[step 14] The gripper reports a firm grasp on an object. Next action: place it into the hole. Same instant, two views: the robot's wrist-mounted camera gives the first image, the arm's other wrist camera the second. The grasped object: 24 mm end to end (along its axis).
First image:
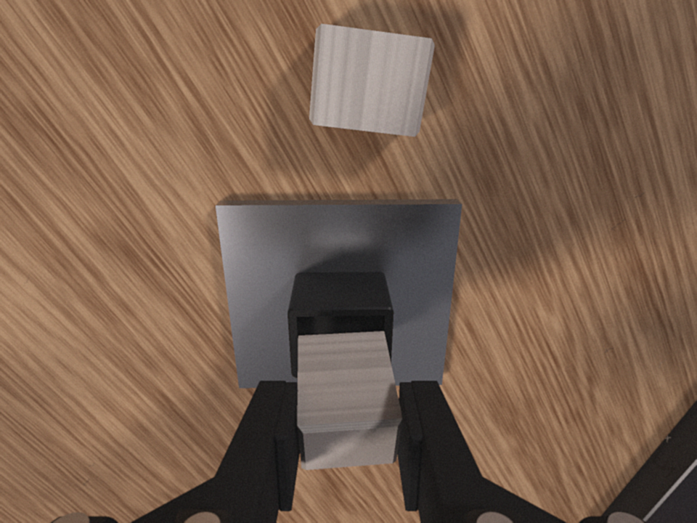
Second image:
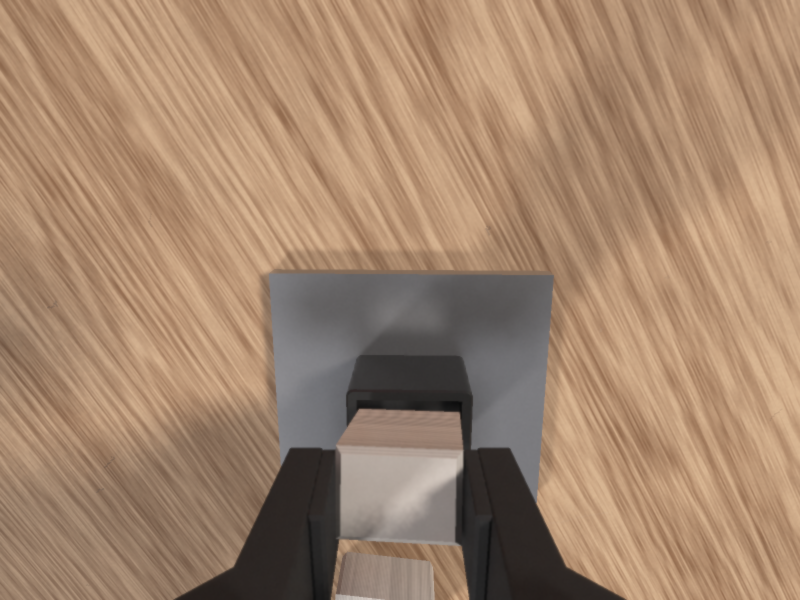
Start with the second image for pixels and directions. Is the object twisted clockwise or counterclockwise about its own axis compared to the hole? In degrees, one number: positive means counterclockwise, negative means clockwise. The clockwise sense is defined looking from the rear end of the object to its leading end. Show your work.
Across its leading end, its midline runs from (365, 444) to (453, 448)
Matched to the hole, that would run from (365, 444) to (453, 448)
So it's rolled about 0°
=> 0

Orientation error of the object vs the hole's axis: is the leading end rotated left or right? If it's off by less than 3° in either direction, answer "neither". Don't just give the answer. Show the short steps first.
Leading end at (408, 446)
20 mm back along its center line: (399, 488)
If it were straight, that would be at (407, 514)
The difference has a component of 8.5 px left
At about 6.58 px/mm, that's 8.5 / 6.58 = 1.3 mm
Its rear end leans asin(1.3 / 20) = 4° that way, so its leading end points right
=> Right

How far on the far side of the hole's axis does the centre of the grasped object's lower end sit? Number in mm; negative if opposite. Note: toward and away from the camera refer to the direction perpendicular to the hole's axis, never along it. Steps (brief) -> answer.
The second image: leading end at (408, 446), hole at (409, 437)
The first image: leading end at (341, 352), hole at (340, 344)
Let g be the gap along the axis, d the offset away from the second image's camera, and s the offset to the right in the second image
s ≈ 0.0 mm
In the second image it looks 1.6 mm out along the axis: 0.49 g + 0.87 d = 1.6
In the first image it looks 1.7 mm out along the axis: 0.57 g - 0.82 d - 0.01 s = 1.7
Solving: g = 3.1 mm, d = 0.1 mm
=> 0.1

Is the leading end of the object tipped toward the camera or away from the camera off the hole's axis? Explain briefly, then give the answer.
If it were straight, the object would be seen about 30° from end-on
It's seen about 18° from end-on
Its rear end leans 30 - 18 = 12° toward the camera, so its leading end points away from the camera
=> Away
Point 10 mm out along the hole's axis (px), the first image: (341, 372)
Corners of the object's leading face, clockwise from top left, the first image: (303, 335), (378, 331), (376, 367), (305, 372)
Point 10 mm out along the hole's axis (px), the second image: (408, 466)
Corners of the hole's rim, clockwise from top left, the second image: (356, 400), (462, 401), (459, 474), (358, 472)
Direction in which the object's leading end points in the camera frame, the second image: [0.09, -0.04, 1.00]
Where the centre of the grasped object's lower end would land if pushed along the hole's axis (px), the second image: (409, 438)
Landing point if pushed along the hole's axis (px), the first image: (340, 344)

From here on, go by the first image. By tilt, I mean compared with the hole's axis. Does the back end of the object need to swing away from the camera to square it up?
No

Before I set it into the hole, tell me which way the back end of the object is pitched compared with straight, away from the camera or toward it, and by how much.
Away from the camera by 12°

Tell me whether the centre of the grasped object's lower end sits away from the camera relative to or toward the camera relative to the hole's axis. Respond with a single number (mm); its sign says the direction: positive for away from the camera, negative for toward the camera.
-0.1
